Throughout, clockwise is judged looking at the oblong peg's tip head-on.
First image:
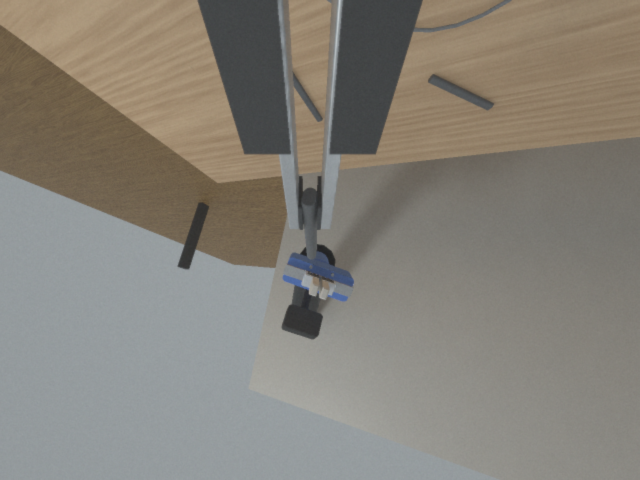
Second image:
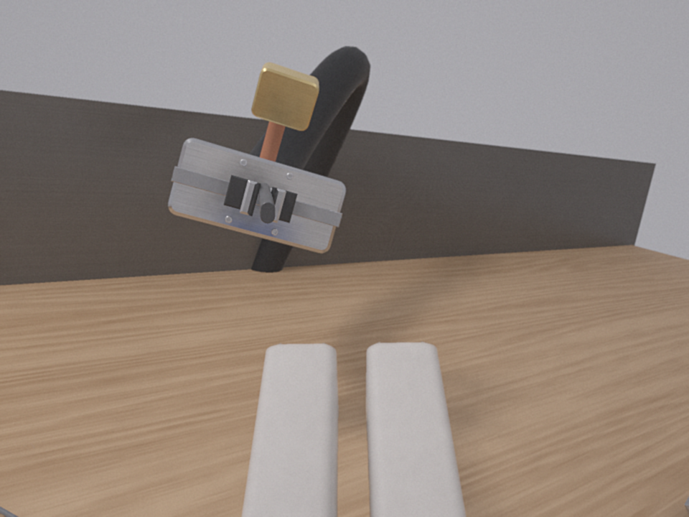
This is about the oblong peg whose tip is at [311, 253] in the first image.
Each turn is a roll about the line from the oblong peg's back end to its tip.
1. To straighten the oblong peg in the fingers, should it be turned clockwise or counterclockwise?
Clockwise
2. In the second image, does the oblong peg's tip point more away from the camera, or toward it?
Toward
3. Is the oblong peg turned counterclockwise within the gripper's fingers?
Yes
